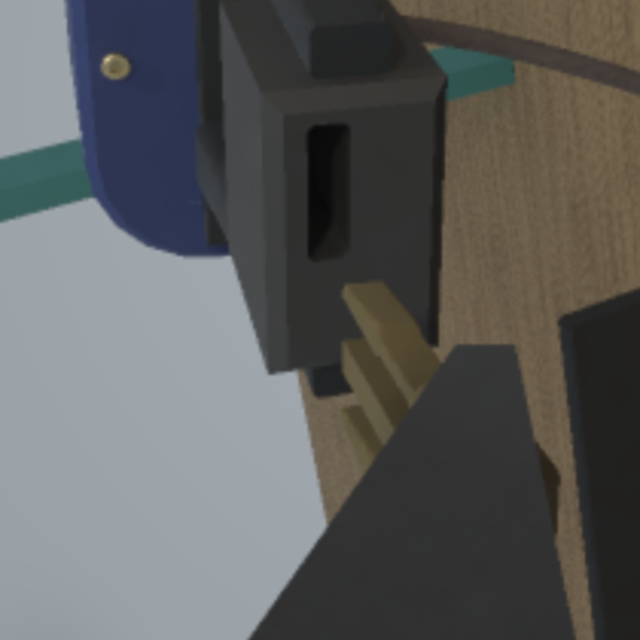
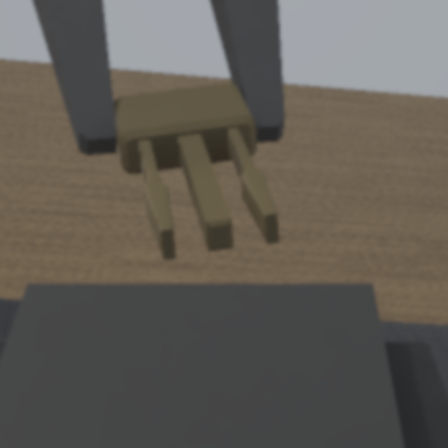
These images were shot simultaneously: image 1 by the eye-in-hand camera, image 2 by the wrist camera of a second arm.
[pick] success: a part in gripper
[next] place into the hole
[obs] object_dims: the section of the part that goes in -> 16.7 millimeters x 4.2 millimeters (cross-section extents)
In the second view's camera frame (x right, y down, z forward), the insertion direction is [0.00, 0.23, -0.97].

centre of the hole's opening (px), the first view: (329, 193)
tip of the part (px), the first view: (362, 352)
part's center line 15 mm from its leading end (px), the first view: (399, 415)
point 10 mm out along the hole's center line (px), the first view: (349, 235)
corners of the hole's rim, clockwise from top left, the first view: (306, 126), (350, 121), (350, 257), (308, 262)
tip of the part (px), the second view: (220, 236)
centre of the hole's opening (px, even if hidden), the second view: (145, 331)
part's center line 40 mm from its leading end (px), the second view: (180, 120)
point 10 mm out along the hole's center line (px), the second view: (152, 285)
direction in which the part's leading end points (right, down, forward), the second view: [0.18, 0.23, -0.96]
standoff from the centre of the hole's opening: 20.4 mm
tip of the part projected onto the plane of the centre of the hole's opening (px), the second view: (215, 323)
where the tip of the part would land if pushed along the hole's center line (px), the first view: (320, 254)
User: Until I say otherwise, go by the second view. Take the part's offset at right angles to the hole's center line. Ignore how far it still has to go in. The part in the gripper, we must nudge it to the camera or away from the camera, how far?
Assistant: Away from the camera, 1.9 mm.
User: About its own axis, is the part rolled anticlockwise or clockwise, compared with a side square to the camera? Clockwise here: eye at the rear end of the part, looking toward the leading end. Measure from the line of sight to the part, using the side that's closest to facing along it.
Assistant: anticlockwise
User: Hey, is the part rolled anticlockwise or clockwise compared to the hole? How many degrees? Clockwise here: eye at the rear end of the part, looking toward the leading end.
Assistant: clockwise, 3.9°
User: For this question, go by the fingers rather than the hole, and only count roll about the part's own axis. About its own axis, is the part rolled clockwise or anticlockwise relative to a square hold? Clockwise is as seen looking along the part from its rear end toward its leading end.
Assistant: clockwise
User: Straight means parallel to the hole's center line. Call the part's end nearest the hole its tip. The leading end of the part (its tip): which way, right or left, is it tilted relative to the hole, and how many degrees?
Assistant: Right, 10.5°
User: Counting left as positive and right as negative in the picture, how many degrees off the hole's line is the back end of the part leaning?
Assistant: 10.5°
